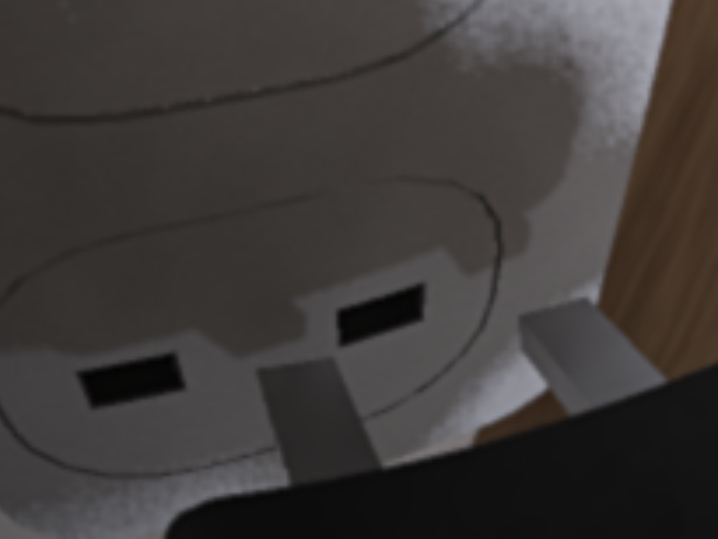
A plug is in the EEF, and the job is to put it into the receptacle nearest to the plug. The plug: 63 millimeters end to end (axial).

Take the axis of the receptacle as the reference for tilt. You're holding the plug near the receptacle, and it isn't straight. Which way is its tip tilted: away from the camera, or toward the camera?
away

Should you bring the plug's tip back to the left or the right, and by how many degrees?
The left, 5°

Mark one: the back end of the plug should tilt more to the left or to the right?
right

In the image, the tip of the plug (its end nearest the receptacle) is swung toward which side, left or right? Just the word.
right

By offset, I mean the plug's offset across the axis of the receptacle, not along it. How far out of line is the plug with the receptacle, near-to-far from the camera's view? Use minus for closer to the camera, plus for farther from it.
+3 mm

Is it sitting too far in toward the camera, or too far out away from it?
Too far out away from it

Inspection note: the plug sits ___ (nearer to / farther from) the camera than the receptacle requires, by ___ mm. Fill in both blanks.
Farther from, 3 mm

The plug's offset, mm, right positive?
12 mm

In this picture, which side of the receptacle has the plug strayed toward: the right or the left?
It has strayed toward the right.

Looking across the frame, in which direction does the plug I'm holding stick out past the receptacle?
To the right.
